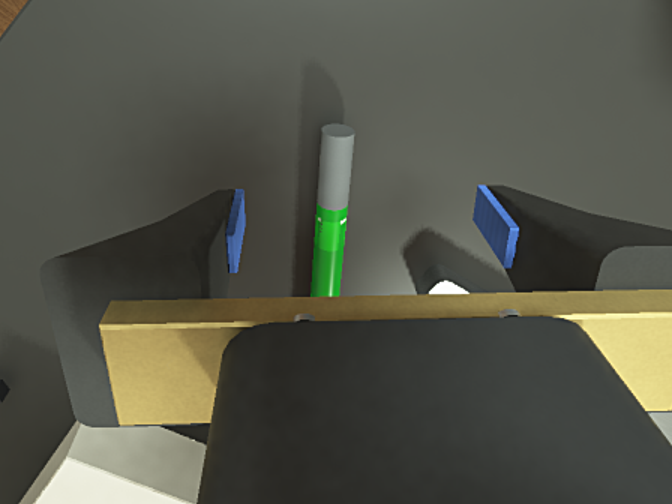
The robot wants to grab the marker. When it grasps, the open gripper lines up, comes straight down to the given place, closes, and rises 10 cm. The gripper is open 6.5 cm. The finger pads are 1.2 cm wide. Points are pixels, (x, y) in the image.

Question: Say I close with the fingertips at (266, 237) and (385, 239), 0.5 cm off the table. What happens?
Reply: It's held firmly, and lifts cleanly.
